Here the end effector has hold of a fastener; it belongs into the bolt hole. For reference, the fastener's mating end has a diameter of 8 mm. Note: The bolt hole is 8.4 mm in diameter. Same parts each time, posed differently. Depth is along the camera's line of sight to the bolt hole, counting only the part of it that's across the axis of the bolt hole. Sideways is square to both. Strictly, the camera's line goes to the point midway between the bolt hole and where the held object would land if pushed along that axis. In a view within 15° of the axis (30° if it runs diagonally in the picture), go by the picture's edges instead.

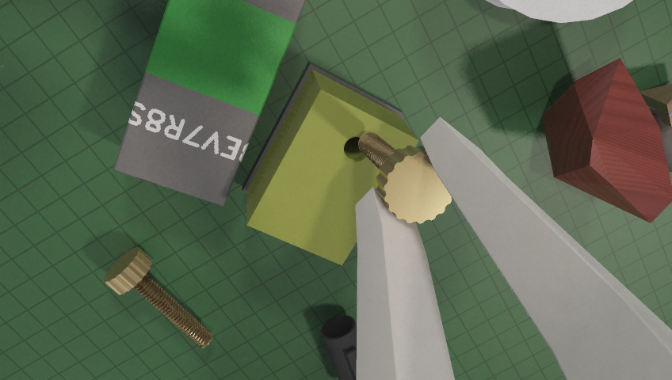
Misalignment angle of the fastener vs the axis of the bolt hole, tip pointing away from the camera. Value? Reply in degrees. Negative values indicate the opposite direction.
3.2

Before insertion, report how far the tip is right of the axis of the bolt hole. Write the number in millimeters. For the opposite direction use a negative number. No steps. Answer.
5

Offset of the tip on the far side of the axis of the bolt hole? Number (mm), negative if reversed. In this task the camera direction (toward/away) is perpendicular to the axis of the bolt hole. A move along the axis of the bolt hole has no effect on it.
-2

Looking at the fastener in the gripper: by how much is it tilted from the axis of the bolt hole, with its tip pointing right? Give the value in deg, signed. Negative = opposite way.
-6.2

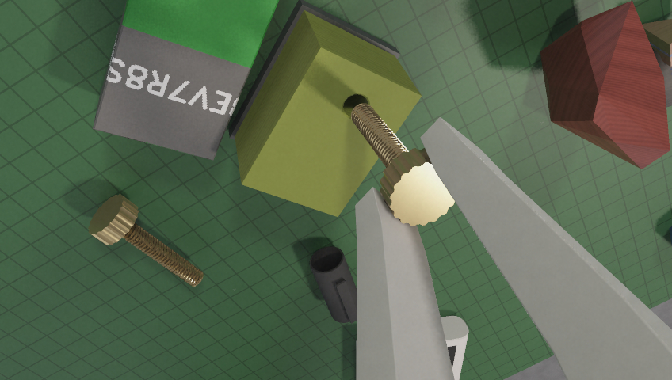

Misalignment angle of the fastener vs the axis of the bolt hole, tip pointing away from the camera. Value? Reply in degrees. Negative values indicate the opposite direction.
2.9

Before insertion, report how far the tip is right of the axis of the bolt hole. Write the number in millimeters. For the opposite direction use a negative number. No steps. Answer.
1

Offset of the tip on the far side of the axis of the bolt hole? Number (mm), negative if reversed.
2

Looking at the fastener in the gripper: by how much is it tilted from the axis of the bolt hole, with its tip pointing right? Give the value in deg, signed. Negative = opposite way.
-6.2

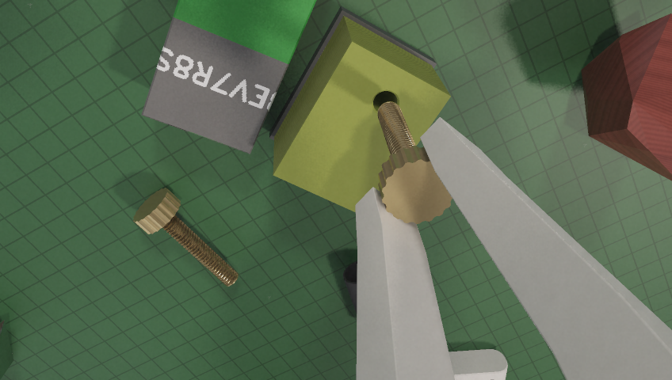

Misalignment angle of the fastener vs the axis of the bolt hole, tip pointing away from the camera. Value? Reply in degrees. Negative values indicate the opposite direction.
0.0

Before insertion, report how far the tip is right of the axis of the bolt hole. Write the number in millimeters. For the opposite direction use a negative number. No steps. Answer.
0

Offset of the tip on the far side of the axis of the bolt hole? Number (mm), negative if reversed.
0

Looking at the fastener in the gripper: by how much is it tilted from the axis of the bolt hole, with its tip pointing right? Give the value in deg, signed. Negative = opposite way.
0.0

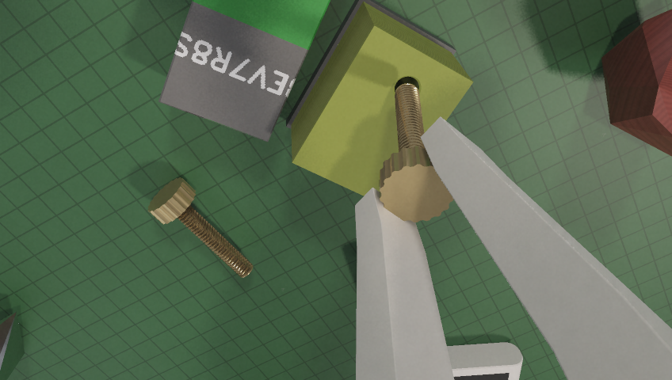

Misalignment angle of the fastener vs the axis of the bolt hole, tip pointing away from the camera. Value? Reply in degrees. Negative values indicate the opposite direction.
-4.3

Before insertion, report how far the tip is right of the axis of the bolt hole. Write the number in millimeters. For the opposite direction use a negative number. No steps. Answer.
-1

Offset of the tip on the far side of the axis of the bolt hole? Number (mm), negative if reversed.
-2

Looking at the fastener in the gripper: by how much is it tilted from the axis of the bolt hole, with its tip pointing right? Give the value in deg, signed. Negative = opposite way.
9.5

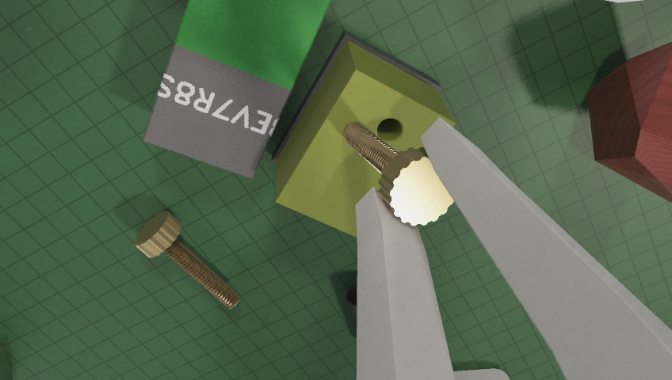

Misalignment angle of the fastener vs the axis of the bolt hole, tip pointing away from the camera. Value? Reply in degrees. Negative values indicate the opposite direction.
3.2

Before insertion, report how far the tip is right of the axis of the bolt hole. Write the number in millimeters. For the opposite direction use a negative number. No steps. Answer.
-11

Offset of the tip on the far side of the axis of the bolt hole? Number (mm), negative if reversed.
-4

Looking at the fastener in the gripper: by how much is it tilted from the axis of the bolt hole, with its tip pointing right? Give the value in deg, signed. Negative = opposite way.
-15.9

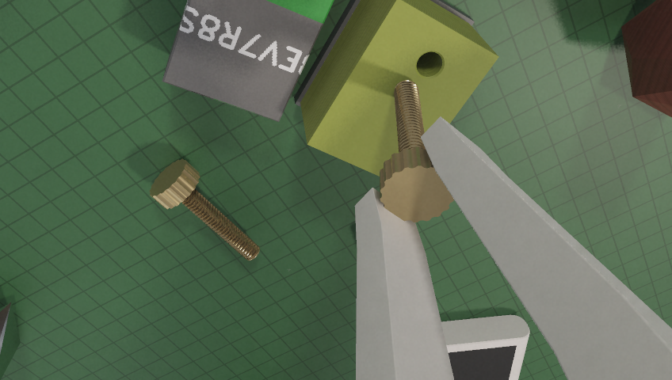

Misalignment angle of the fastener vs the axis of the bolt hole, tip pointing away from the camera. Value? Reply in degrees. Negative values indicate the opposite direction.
-0.7

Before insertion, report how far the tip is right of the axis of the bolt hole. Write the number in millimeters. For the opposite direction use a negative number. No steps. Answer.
-10

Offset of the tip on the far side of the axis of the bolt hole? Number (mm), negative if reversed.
3

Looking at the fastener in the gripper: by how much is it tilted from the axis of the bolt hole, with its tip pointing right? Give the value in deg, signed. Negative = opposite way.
10.7

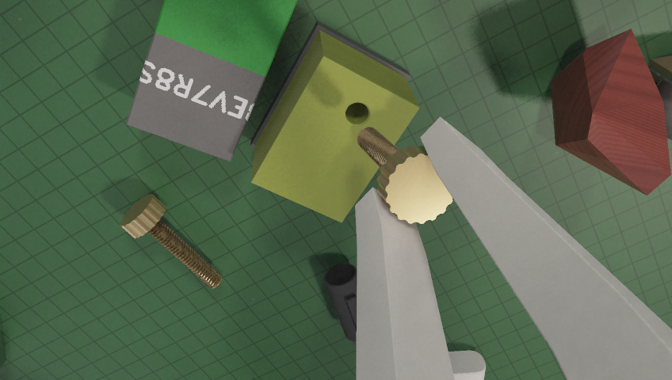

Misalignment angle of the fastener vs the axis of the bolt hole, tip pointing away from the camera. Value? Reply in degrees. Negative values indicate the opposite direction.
7.9

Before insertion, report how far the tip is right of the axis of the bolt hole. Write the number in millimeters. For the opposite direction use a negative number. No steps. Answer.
1

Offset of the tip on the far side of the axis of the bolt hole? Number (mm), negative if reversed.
2

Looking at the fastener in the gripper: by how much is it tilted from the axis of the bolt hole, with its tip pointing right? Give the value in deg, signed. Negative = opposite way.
-10.9

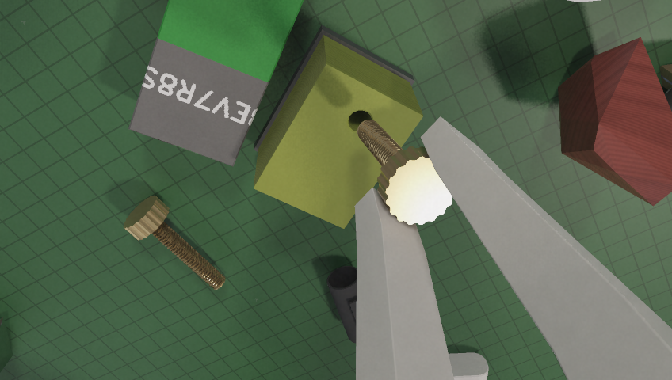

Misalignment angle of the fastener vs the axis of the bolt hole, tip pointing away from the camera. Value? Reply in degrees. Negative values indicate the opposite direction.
5.9

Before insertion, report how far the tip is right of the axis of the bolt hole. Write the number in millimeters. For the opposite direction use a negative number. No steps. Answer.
2

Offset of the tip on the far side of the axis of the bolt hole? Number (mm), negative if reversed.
-3

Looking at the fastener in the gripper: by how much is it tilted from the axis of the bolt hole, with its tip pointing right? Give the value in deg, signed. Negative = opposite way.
-11.1
